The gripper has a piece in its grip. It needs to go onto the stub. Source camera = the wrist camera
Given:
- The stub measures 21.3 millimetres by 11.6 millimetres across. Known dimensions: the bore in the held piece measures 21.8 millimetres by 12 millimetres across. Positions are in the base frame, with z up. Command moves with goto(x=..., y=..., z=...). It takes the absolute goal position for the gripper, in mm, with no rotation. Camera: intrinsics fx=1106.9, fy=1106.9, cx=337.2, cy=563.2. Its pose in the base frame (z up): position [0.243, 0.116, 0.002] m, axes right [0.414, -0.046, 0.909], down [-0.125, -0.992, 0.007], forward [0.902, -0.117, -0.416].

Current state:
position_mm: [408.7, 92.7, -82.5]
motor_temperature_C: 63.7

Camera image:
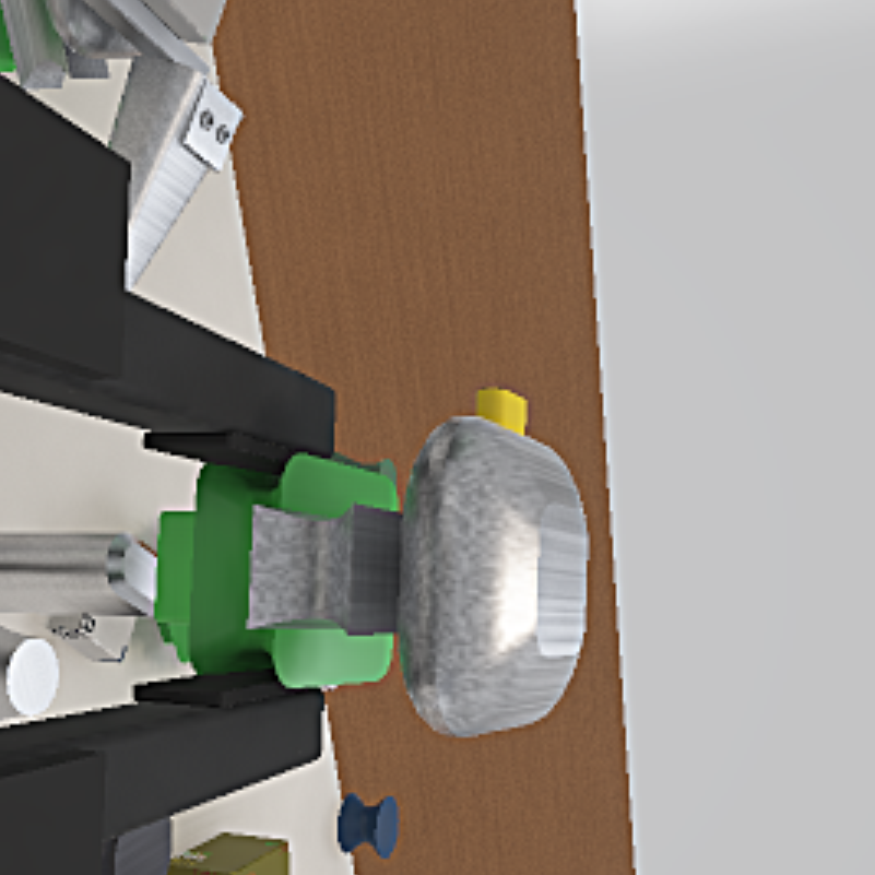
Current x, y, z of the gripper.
[408.7, 92.7, -82.5]
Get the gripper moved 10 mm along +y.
goto(x=408.7, y=102.7, z=-82.5)
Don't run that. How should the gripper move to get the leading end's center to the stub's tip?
goto(x=410.7, y=91.4, z=-95.8)
